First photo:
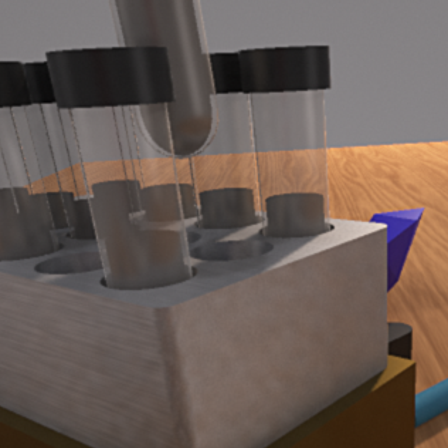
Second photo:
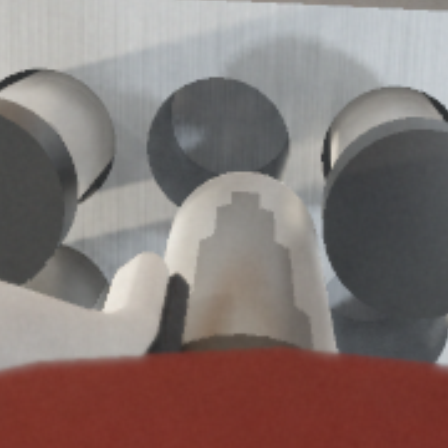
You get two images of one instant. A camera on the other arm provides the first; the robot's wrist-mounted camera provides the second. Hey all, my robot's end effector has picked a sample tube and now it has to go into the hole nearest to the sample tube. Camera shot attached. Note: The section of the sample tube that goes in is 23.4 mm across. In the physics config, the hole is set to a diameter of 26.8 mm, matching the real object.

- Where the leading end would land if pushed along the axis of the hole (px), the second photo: (250, 191)
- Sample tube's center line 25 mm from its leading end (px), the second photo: (242, 273)
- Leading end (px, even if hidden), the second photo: (244, 225)
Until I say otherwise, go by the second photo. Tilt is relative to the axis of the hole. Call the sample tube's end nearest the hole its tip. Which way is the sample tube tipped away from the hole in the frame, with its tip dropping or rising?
rising
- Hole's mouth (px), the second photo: (218, 149)
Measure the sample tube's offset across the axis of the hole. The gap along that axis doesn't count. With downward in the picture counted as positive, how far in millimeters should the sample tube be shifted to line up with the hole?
-7.9 mm
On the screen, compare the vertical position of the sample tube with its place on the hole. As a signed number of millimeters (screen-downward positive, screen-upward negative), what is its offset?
+7.9 mm
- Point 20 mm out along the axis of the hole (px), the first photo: (223, 181)
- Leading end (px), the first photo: (186, 157)
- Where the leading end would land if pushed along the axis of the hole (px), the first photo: (199, 251)
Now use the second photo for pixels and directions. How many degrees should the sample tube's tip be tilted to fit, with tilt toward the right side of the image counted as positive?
2°
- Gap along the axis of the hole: 27.2 mm
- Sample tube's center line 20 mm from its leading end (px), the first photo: (170, 79)
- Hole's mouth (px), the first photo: (231, 249)
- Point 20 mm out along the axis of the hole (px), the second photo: (210, 170)
